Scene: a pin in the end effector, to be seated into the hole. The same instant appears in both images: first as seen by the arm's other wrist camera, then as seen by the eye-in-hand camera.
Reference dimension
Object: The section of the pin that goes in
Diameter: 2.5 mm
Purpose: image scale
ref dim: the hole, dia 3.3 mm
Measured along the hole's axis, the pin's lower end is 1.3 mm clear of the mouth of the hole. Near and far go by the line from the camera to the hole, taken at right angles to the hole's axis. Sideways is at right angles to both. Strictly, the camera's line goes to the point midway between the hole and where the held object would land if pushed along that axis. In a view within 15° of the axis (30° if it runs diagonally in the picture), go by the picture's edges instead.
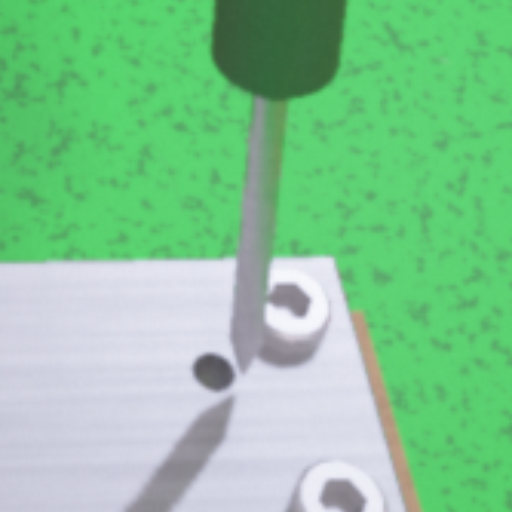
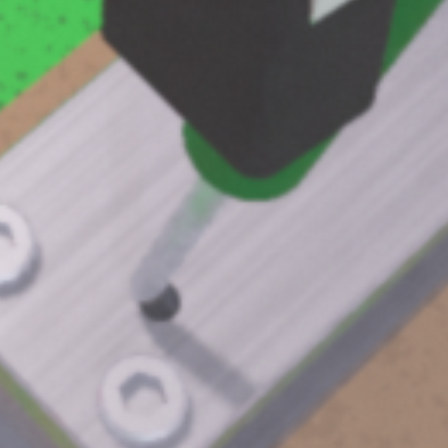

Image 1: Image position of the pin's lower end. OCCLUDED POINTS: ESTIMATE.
x=242, y=373

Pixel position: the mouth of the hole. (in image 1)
x=213, y=372

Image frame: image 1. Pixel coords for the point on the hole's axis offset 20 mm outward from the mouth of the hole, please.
x=268, y=207

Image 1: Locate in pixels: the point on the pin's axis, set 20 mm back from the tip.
x=262, y=176

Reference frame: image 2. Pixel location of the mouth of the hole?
x=159, y=301

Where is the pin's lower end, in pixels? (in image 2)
x=134, y=299

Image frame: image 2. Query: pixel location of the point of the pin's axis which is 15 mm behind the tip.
x=184, y=228

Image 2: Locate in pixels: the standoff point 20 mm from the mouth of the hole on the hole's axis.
x=180, y=192

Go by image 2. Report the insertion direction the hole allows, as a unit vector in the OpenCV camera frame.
[0.01, 0.55, 0.84]

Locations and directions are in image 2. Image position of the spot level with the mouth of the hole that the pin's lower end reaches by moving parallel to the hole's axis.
x=133, y=306

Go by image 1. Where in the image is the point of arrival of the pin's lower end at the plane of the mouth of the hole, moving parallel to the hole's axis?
x=239, y=383

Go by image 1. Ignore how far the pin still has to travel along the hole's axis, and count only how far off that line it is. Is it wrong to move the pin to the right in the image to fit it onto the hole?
Yes

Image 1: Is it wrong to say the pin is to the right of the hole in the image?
No

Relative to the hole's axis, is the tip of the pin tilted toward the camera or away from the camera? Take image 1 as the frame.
Toward

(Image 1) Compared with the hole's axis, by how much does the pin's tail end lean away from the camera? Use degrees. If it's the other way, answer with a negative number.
5

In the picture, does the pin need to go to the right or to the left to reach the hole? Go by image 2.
It needs to go to the right.
